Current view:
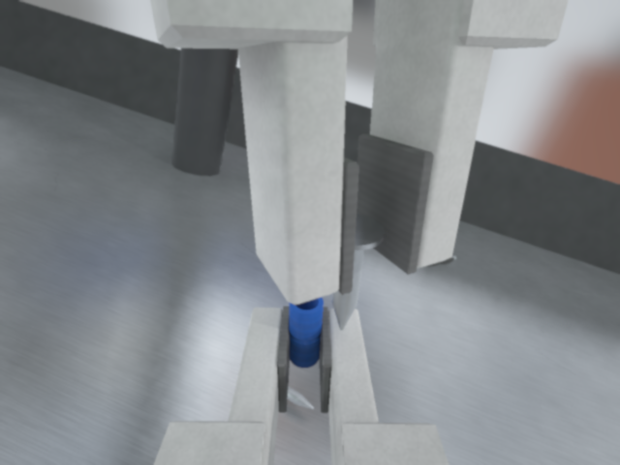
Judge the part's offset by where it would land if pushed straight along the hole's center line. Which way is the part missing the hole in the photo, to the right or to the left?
It's missing it to the right.
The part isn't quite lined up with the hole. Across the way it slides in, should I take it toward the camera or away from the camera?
away
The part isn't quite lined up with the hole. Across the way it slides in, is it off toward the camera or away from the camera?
toward
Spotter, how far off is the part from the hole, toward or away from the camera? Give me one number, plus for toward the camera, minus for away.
+13.1 mm
